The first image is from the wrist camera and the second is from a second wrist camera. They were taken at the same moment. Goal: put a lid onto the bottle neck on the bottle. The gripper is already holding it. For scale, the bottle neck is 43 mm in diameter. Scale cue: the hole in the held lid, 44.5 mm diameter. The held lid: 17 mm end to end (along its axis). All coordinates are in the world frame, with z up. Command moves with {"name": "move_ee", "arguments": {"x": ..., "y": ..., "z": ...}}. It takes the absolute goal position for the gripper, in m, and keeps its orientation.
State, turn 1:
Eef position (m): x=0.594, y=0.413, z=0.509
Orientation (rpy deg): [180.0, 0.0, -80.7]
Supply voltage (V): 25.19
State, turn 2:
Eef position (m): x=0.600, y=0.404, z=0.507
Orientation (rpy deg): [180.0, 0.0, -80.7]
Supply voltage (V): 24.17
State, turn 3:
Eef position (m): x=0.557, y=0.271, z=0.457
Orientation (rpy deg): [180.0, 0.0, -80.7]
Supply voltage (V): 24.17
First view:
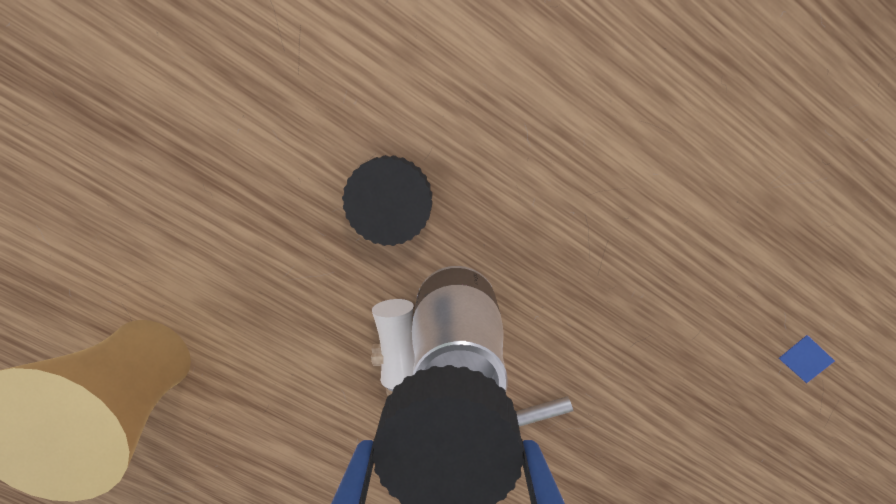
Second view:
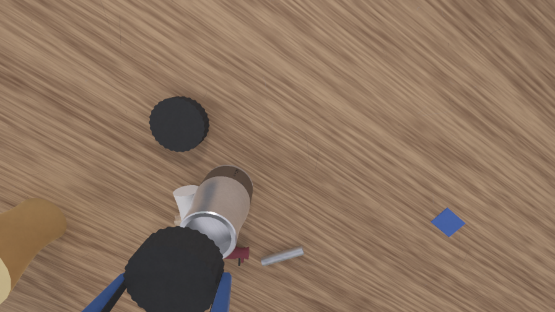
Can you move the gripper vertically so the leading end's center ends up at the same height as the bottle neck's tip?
{"name": "move_ee", "arguments": {"x": 0.557, "y": 0.271, "z": 0.424}}

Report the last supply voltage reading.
24.17 V

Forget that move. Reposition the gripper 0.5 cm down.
{"name": "move_ee", "arguments": {"x": 0.557, "y": 0.271, "z": 0.452}}

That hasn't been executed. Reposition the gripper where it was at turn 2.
{"name": "move_ee", "arguments": {"x": 0.600, "y": 0.404, "z": 0.507}}
